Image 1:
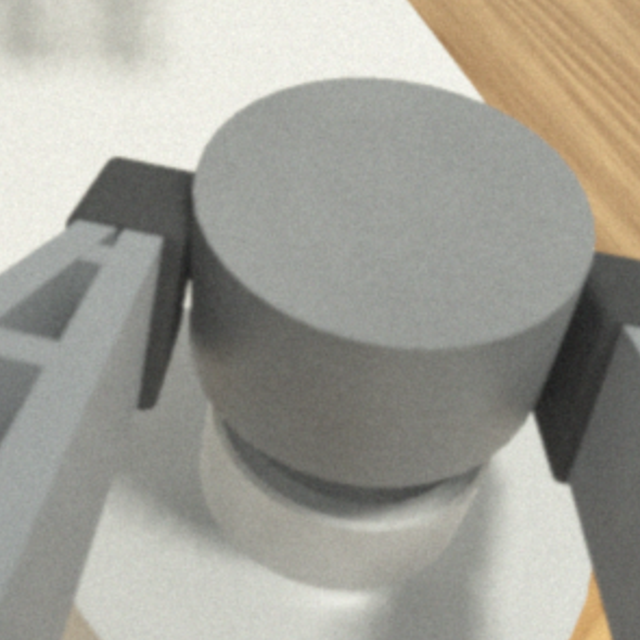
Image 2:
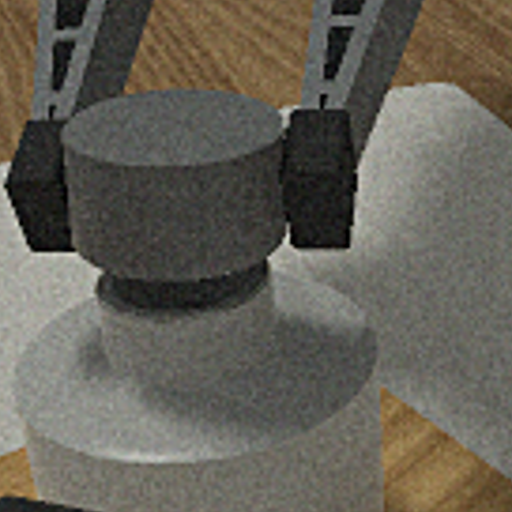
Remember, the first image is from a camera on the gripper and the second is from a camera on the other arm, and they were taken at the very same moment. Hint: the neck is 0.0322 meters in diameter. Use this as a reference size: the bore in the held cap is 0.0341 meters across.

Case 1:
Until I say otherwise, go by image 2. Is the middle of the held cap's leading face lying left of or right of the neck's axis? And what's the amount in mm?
0.4 mm right
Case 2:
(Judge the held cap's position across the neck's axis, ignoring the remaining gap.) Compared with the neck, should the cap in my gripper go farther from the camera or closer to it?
It should go farther from the camera.
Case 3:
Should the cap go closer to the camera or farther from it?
Farther
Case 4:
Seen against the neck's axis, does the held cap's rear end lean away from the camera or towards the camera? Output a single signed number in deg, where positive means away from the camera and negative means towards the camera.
1
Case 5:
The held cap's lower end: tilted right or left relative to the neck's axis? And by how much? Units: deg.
5° left
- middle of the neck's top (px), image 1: [357, 405]
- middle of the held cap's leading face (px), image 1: [368, 339]
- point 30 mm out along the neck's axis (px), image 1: [424, 199]
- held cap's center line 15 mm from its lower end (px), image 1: [389, 236]
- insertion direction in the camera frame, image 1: [-0.19, 0.78, 0.59]
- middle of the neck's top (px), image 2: [182, 274]
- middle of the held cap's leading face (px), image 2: [178, 233]
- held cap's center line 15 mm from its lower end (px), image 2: [174, 154]
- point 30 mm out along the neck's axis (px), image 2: [160, 120]
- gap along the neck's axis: 9.1 mm
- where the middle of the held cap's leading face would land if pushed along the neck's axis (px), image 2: [185, 278]
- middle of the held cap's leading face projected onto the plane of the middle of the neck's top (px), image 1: [350, 394]
